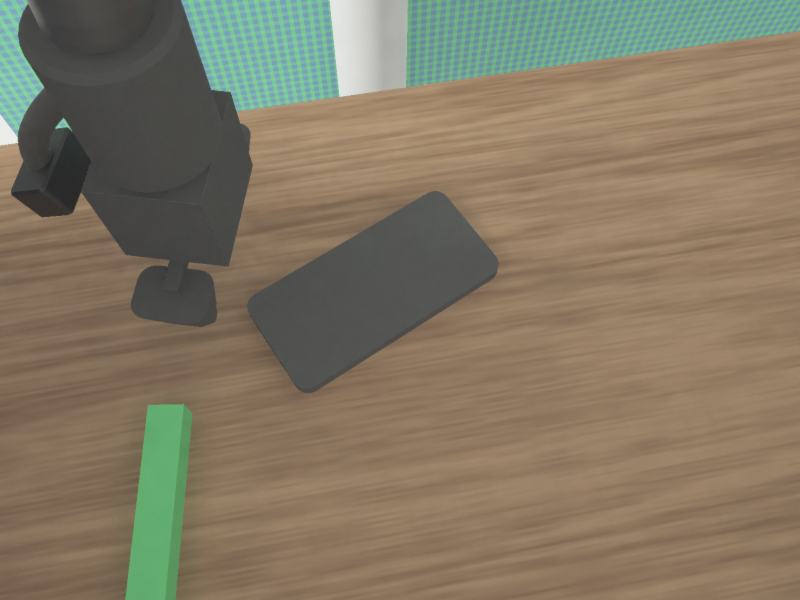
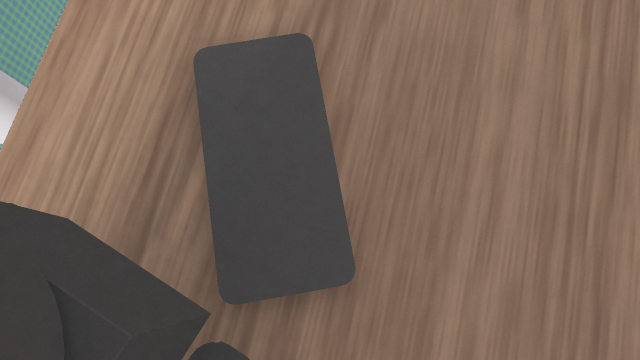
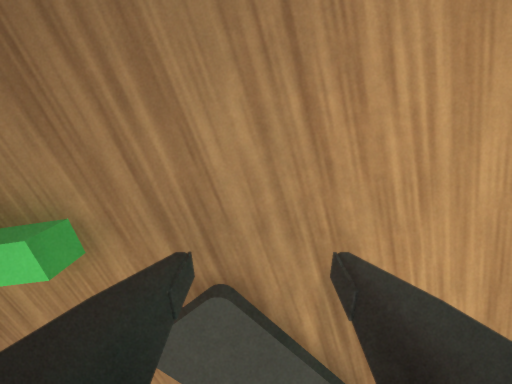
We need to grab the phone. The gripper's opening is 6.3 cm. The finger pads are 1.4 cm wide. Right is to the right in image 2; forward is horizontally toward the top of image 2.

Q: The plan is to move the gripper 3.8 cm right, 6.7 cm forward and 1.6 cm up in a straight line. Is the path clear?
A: Yes
